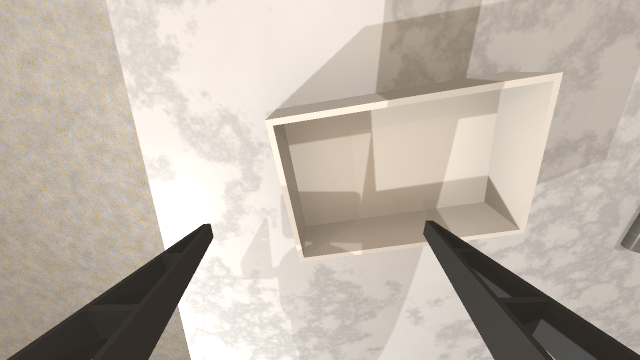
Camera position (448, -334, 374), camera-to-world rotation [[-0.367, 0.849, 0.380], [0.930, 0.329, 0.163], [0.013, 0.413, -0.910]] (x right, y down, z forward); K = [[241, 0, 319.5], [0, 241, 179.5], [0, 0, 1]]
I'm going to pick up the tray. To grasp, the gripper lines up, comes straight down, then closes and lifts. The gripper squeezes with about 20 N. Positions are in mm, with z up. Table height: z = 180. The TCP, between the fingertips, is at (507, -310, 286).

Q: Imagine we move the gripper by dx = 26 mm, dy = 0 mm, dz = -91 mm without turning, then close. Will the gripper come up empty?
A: No.

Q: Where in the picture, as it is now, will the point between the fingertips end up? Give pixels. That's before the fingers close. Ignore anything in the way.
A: (306, 187)

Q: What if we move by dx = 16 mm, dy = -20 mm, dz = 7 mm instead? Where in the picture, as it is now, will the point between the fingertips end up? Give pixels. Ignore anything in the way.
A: (261, 253)

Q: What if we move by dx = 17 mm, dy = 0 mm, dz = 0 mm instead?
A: (305, 257)

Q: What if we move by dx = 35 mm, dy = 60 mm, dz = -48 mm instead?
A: (378, 251)

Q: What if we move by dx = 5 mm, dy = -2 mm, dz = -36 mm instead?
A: (311, 196)
